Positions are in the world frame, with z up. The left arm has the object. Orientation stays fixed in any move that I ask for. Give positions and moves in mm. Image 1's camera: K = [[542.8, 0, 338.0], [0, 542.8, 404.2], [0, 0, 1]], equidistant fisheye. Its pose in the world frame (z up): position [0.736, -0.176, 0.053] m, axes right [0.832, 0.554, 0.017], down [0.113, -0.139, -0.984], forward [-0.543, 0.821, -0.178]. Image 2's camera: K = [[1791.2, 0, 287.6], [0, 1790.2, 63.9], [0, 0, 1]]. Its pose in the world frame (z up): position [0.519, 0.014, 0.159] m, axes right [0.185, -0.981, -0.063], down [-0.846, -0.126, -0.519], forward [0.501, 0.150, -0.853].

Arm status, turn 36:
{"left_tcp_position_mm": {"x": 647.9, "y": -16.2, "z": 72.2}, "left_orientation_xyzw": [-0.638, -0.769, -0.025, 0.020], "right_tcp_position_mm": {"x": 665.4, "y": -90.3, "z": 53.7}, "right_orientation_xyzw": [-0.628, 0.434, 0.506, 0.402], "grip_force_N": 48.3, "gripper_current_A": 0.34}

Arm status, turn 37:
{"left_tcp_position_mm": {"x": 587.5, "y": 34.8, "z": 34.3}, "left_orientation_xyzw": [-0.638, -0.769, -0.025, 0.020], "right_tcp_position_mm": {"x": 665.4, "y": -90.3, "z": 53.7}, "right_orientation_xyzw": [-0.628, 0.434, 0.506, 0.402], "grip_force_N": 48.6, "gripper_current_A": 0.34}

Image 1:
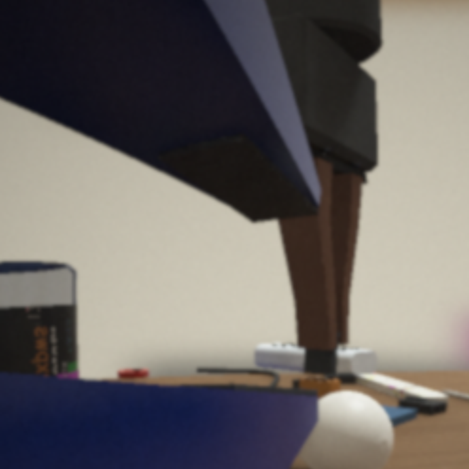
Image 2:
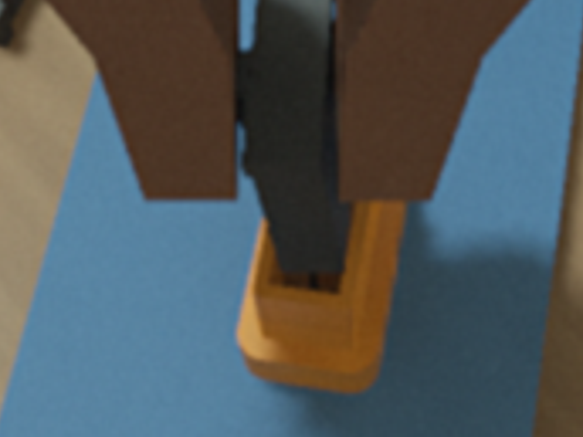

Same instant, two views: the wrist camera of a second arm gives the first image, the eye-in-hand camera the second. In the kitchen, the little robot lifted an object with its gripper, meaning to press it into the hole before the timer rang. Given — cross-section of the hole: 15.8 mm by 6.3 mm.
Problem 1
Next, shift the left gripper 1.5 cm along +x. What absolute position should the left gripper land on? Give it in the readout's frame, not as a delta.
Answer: {"x": 602.5, "y": 34.8, "z": 34.3}
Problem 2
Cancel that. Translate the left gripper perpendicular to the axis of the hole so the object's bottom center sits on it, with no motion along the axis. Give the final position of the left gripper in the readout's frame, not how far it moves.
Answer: {"x": 587.4, "y": 34.8, "z": 34.3}
